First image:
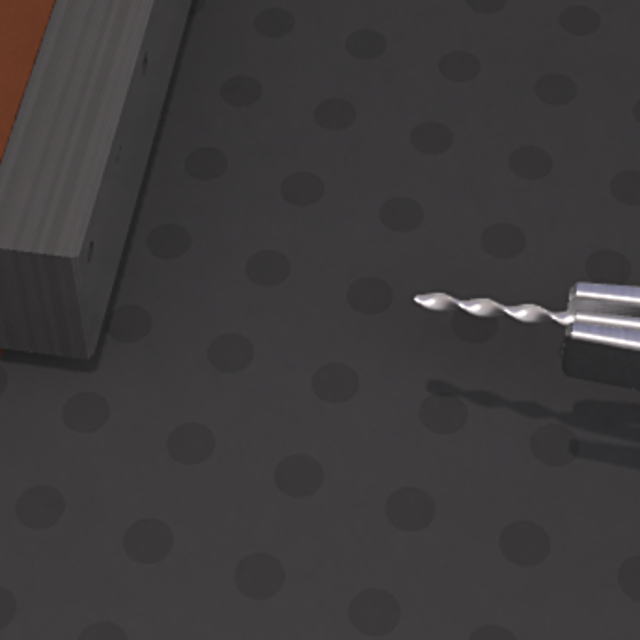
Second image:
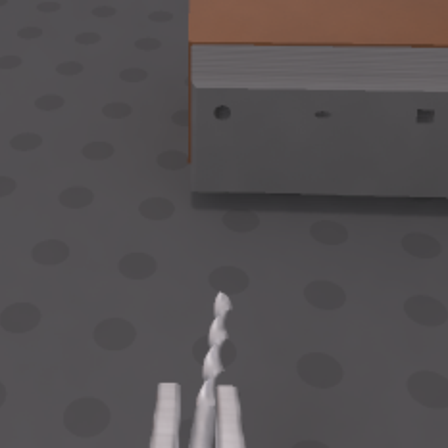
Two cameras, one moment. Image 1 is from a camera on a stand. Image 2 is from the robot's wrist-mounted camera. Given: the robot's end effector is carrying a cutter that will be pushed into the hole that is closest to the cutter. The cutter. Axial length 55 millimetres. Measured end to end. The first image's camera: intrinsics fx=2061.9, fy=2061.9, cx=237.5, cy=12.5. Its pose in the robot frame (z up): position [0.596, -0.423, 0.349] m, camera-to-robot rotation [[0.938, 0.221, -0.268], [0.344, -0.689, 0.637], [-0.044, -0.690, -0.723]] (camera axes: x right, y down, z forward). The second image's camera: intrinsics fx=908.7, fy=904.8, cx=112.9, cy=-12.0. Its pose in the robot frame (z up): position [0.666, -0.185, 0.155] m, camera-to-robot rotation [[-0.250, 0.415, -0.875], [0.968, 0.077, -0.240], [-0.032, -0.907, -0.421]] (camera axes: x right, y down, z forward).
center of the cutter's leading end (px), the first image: x=417, y=299
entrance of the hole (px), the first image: x=90, y=252
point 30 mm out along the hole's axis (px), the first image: x=242, y=271
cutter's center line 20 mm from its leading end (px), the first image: x=521, y=312
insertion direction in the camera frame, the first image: [-0.98, -0.10, 0.16]
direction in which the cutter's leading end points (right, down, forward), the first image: [-0.93, -0.07, 0.36]
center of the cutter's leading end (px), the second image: x=224, y=299
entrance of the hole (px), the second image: x=222, y=112
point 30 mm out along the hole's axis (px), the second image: x=225, y=186
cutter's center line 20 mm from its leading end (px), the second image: x=213, y=369
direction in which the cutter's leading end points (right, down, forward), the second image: [0.21, -0.26, 0.94]
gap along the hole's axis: 63.6 mm
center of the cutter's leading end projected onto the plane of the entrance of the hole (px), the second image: x=218, y=114
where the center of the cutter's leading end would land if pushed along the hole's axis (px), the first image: x=89, y=258

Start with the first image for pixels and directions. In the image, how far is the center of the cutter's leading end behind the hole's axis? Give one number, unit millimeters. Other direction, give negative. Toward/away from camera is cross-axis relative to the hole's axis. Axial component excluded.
-0.2

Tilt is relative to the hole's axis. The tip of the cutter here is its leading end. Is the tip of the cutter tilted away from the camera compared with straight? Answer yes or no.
yes

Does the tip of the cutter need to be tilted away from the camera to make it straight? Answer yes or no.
no
